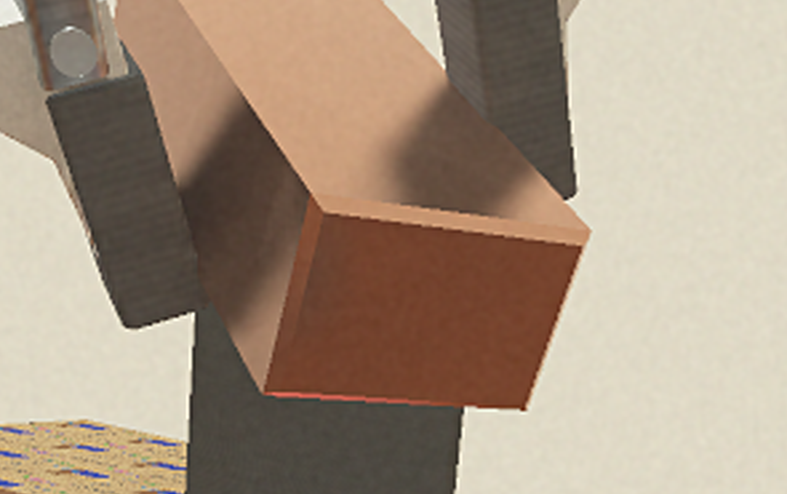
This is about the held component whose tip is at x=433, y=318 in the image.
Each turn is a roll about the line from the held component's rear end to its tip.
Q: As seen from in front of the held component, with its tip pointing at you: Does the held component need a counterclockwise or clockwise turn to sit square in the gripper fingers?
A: Counterclockwise

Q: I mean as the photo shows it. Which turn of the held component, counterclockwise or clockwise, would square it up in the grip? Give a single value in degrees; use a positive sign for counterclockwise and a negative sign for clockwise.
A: +25
